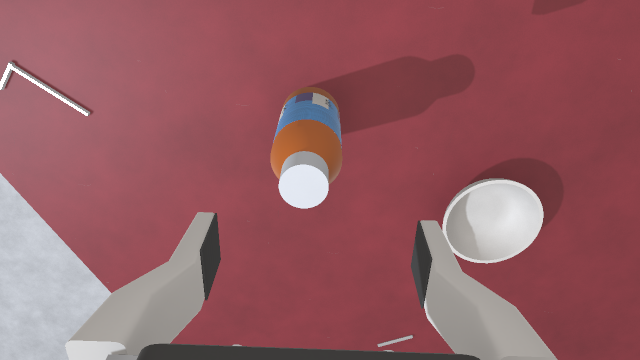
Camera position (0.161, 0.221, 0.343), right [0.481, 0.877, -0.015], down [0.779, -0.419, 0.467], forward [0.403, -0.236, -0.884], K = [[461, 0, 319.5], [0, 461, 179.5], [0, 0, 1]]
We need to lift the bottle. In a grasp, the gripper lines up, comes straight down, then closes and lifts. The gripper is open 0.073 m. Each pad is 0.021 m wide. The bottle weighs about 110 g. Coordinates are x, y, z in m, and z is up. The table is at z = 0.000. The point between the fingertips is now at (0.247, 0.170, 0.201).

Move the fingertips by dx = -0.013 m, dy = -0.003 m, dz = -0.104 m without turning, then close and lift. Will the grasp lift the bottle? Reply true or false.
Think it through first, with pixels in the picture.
Open fingertips: (239, 116) and (368, 121)
Their height above the table: 0.097 m
Way in: clear.
Between the pads: nothing. They close 0.008 m to the side of it.
Answer: false

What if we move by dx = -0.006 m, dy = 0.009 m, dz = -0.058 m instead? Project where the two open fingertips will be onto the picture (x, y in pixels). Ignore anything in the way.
(252, 149) and (405, 154)

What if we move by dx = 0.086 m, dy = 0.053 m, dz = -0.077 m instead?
(410, 233) and (538, 238)

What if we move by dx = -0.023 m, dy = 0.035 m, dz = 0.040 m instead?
(245, 207) and (526, 217)

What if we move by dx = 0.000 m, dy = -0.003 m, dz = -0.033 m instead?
(228, 196) and (394, 202)
